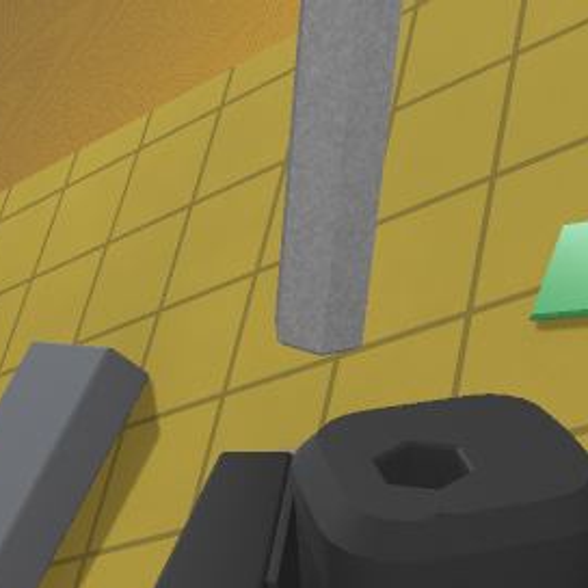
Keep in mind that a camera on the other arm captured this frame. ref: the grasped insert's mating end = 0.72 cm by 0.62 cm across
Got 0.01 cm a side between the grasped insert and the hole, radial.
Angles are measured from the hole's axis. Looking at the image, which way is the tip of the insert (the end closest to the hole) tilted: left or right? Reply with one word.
left
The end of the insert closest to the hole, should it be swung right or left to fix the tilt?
It should be swung right.
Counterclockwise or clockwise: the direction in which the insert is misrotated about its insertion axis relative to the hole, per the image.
clockwise
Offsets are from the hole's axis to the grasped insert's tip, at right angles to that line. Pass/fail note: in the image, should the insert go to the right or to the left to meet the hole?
To the right
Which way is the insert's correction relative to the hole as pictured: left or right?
Right
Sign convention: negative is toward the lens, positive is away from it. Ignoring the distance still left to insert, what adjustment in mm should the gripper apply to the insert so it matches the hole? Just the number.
-3.5
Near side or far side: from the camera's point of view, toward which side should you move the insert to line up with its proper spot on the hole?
Near side
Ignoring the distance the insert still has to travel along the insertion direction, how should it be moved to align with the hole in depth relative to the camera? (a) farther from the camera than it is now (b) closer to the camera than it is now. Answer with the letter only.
b
